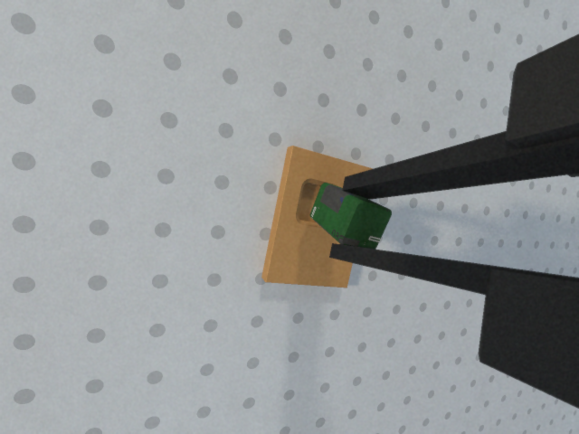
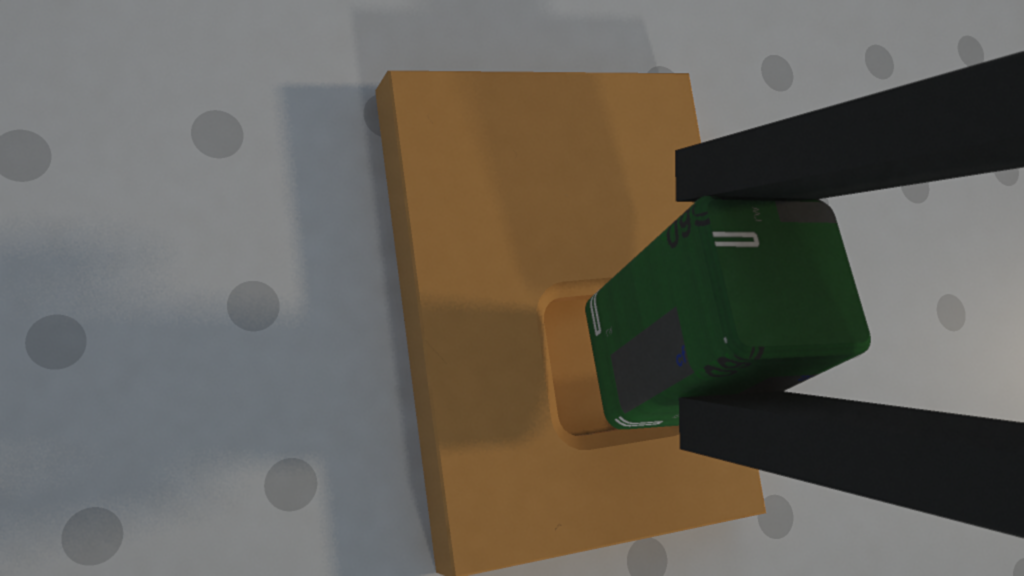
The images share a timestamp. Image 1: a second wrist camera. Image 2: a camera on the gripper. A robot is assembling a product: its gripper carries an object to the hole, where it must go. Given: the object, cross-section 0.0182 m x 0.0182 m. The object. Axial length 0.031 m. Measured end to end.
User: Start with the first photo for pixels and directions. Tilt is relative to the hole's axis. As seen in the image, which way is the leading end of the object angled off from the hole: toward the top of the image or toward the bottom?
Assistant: top
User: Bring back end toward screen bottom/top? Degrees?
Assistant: Toward screen top, 12°
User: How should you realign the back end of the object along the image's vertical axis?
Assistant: Tilt it up
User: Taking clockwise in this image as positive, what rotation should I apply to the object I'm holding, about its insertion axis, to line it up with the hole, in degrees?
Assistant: -4°
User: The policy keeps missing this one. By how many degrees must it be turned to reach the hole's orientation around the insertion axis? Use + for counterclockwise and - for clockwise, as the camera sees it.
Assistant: 4°
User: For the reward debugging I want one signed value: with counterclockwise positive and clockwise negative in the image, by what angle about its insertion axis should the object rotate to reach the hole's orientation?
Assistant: 4°
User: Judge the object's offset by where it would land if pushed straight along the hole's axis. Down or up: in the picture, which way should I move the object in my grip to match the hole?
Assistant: down
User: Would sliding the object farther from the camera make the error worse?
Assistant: Yes
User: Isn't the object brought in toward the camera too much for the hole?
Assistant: No
